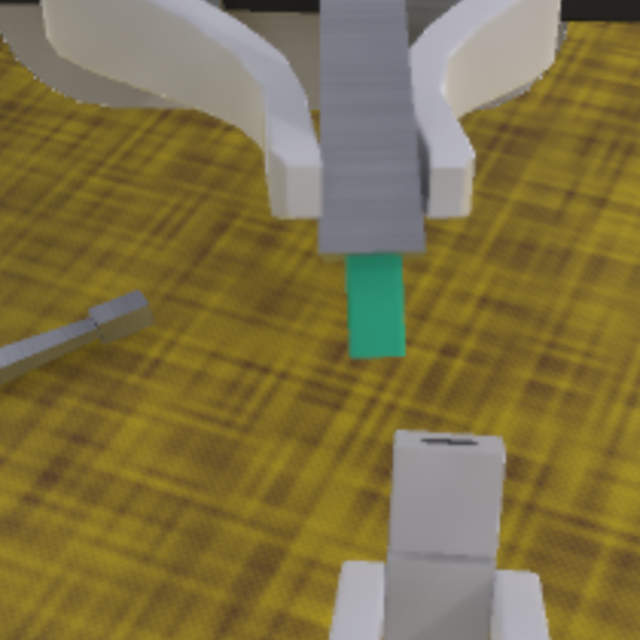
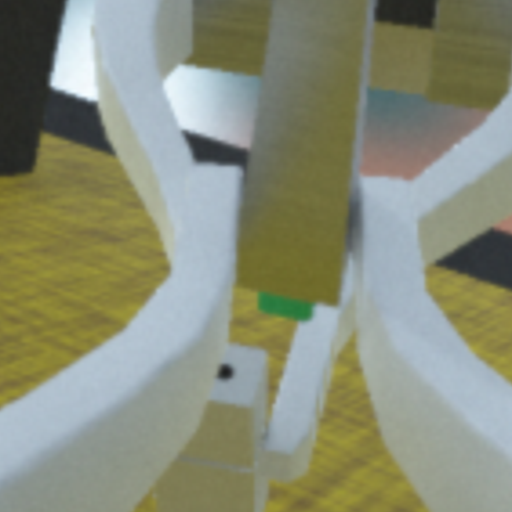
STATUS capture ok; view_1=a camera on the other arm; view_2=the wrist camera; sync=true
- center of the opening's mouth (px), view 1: (449, 441)
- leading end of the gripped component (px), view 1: (377, 357)
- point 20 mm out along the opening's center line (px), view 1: (466, 215)
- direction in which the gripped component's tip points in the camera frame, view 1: [0.03, 0.99, 0.10]
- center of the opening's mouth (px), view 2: (205, 368)
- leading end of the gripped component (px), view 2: (285, 311)
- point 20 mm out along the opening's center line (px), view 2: (196, 216)
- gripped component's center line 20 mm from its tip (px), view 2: (300, 190)
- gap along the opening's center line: 7.6 mm
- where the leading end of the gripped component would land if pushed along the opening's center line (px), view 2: (285, 365)
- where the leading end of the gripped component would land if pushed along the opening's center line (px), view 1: (372, 442)

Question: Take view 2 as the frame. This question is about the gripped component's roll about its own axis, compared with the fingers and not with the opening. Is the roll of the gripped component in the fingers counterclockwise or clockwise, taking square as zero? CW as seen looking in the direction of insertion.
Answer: clockwise

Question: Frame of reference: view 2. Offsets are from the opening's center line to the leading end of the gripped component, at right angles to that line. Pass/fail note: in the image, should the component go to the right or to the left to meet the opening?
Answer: To the left

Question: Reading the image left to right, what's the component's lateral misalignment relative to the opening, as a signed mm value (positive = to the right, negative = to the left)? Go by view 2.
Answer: +7.1 mm

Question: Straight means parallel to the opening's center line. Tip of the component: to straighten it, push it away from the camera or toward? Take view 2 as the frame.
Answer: Toward

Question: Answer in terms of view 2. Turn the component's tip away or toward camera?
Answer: toward

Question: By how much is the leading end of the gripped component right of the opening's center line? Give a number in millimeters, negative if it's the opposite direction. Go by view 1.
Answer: -6.9

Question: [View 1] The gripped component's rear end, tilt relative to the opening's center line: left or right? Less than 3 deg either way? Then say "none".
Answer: left

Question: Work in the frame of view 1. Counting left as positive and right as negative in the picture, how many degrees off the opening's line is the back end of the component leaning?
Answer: 6°
